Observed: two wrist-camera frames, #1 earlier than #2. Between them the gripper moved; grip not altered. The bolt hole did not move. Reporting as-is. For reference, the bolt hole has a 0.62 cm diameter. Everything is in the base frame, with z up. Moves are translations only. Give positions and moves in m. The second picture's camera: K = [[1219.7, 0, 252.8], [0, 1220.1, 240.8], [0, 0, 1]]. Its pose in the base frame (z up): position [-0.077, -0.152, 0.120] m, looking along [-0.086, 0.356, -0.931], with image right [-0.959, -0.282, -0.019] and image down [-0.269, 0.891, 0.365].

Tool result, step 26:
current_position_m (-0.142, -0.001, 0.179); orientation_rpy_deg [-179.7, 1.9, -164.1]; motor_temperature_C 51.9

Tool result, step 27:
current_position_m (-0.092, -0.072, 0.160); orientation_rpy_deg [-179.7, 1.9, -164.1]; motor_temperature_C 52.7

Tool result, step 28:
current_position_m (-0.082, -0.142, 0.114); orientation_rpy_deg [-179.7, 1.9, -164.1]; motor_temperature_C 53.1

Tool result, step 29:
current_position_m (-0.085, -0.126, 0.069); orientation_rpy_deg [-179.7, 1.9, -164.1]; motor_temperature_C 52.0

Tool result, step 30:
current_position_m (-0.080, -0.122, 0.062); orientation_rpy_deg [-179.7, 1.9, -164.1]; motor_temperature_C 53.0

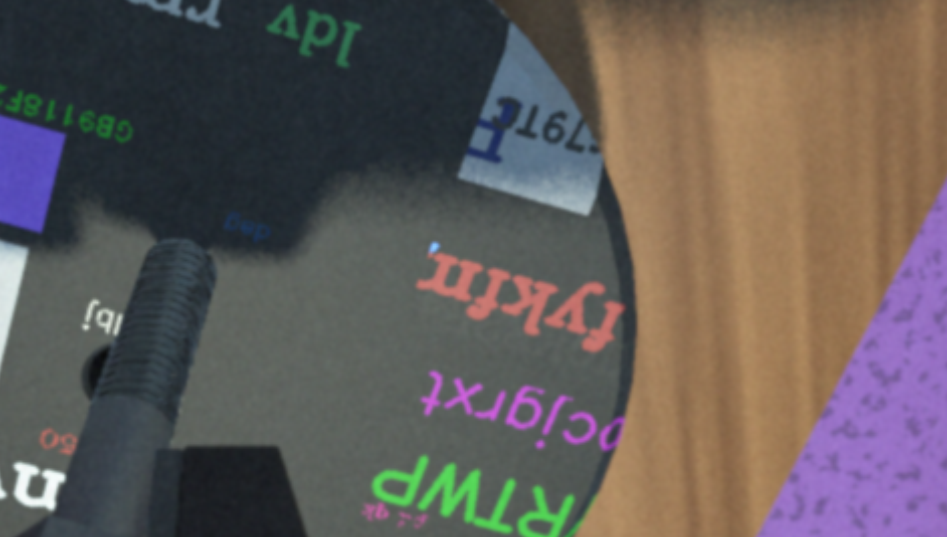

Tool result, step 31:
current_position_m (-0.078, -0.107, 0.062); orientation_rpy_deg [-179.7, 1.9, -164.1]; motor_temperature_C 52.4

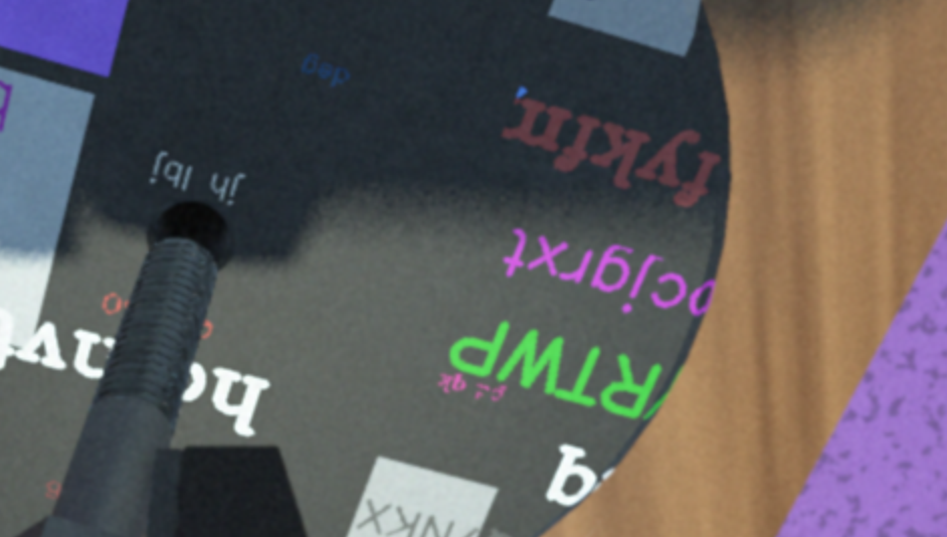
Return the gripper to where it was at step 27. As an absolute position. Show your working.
Now at (-0.078, -0.107, 0.062)
Move by (-0.014, 0.035, 0.098)
x: -0.078 - 0.014 = -0.092
y: -0.107 + 0.035 = -0.072
z: 0.062 + 0.098 = 0.160
Answer: (-0.092, -0.072, 0.160)
